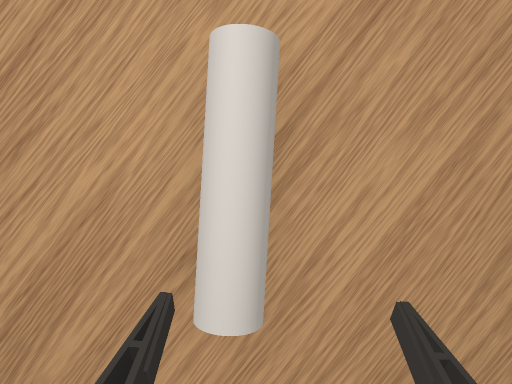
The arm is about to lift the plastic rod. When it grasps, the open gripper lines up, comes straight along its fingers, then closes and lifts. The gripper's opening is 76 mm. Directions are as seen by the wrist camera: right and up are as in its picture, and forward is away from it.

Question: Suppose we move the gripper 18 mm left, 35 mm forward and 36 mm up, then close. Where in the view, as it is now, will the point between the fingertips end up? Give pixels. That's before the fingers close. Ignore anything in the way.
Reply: (236, 200)

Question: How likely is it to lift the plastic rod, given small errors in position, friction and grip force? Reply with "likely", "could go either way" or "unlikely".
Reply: unlikely

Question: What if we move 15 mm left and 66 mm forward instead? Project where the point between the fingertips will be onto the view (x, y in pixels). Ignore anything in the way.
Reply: (245, 263)

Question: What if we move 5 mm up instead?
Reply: (283, 290)

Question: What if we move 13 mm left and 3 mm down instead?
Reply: (244, 315)

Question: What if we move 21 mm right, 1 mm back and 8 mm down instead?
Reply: (343, 331)

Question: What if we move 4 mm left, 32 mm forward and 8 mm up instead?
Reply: (267, 262)

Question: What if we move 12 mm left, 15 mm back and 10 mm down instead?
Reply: (248, 355)

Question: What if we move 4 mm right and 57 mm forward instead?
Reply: (281, 267)
